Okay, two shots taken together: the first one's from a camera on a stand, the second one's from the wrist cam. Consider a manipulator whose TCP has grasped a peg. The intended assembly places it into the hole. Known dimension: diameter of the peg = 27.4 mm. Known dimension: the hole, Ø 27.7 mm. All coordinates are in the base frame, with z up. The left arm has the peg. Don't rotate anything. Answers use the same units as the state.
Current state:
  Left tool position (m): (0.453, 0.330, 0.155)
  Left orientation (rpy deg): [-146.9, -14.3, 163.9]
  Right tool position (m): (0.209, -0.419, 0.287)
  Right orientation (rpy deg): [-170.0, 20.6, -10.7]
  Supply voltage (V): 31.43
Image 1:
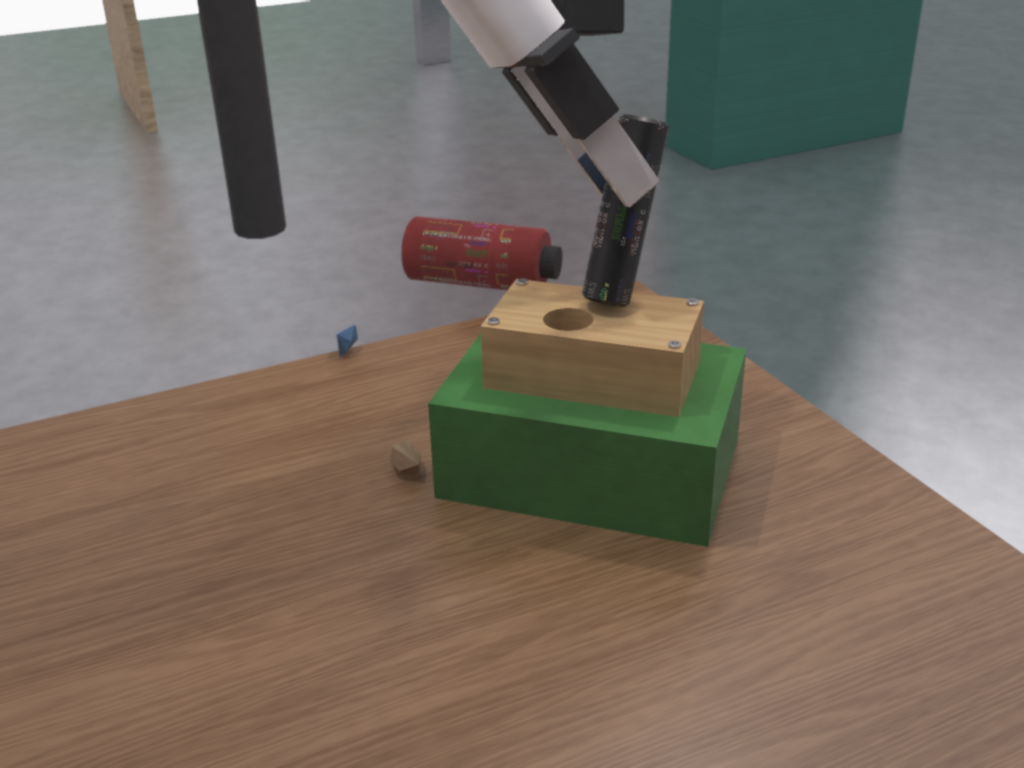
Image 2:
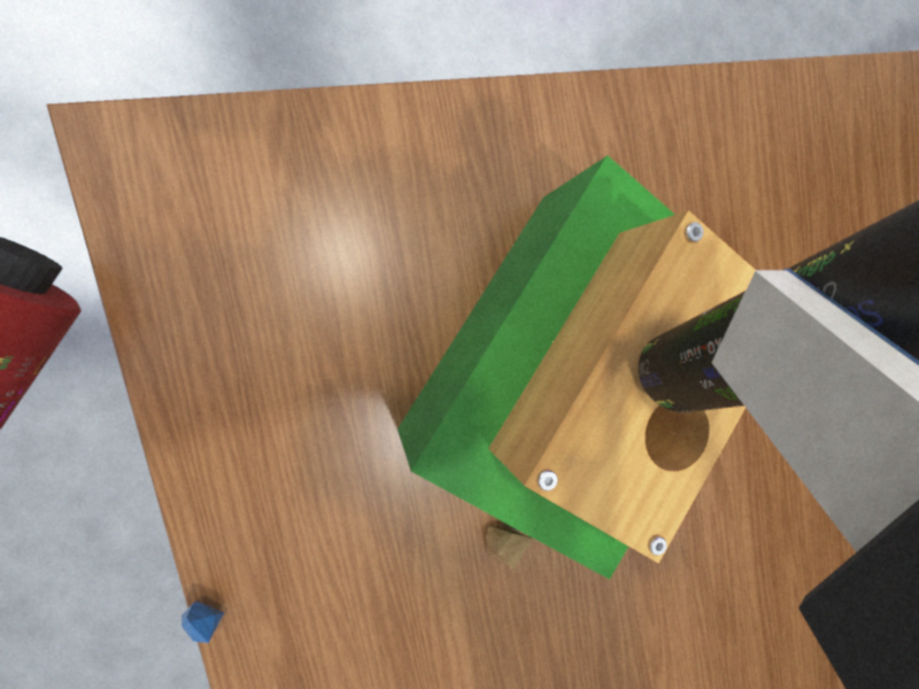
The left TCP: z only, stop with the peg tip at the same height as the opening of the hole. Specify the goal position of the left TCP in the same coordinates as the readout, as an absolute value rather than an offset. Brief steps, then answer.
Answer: Now at (0.453, 0.330, 0.155)
Move by (0.000, 0.000, -0.004)
x: 0.453 + 0.000 = 0.453
y: 0.330 + 0.000 = 0.330
z: 0.155 - 0.004 = 0.151
So: (0.453, 0.330, 0.151)
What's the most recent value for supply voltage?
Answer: 31.43 V
